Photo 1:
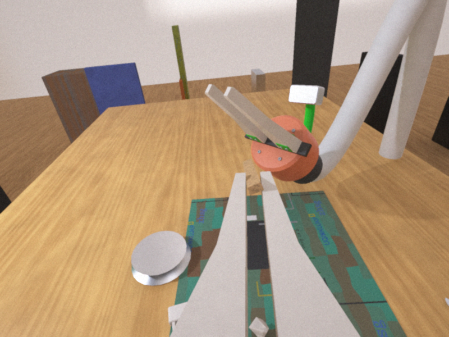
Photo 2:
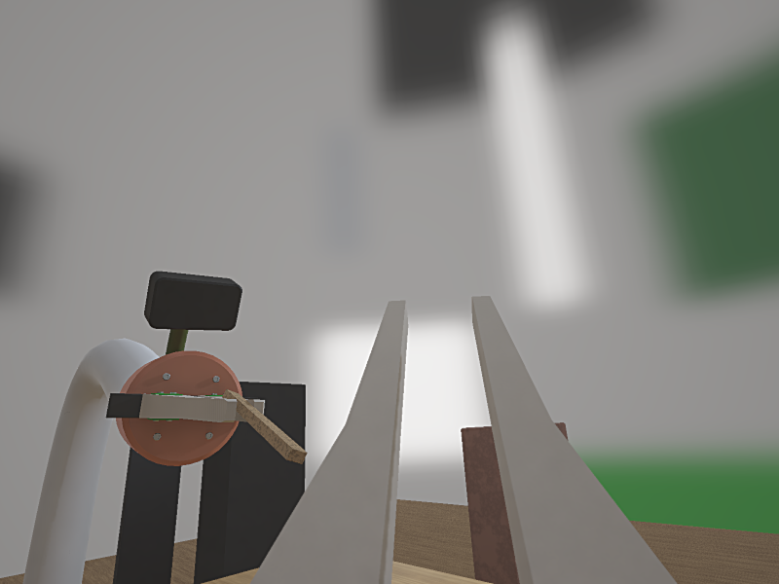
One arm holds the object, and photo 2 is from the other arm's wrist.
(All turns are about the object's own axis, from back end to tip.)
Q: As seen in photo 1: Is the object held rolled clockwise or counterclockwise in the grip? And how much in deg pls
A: 18° counterclockwise

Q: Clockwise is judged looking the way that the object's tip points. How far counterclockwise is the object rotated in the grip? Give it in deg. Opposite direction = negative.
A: 18

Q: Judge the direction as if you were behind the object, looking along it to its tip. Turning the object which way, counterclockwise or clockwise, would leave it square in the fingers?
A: clockwise
